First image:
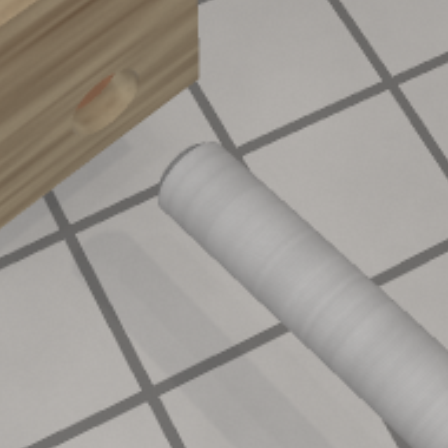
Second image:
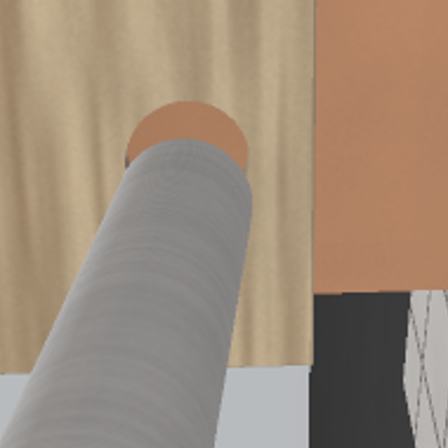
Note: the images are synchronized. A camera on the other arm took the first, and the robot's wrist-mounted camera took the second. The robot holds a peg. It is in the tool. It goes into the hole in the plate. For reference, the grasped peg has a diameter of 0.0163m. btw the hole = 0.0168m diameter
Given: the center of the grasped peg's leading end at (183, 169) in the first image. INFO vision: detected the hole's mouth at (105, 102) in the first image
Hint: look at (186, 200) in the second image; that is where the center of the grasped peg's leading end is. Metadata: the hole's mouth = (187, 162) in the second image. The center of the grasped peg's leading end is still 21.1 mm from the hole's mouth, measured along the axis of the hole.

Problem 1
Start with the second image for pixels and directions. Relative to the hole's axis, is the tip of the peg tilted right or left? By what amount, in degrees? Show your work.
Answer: Tip at (186, 200)
50 mm back along its center line: (134, 369)
If it were straight, that would be at (183, 383)
The difference has a component of 49.9 px left
At about 11.22 px/mm, that's 49.9 / 11.22 = 4.4 mm
Its tail end leans asin(4.4 / 50) = 5° that way, so its tip points right
Answer: 5° right
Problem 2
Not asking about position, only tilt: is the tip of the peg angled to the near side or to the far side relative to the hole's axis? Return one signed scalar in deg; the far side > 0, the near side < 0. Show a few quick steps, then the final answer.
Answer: If it were straight, the peg would be seen about 19° from end-on
It's seen about 18° from end-on
Its tail end leans 19 - 18 = 1° to the near side, so its tip points to the far side
Answer: +1
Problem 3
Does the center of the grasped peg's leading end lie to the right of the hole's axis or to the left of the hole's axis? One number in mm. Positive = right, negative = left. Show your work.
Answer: Tip at (186, 200), hole at (187, 162)
Gap along the axis ≈ 21.1 mm
Pushed straight in, it lands at (186, 149)
Its miss has a component of 0.8 px left
Scale that way ≈ 7.44 px/mm
Offset = 0.8 / 7.44 = 0.1 mm
Answer: -0.1
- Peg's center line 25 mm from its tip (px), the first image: (276, 255)
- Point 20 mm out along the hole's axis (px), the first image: (172, 171)
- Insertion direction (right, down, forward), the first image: [-0.65, -0.70, 0.29]
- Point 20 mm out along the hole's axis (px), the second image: (187, 212)
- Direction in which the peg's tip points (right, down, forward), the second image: [0.12, -0.44, 0.89]
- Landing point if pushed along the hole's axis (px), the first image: (113, 97)
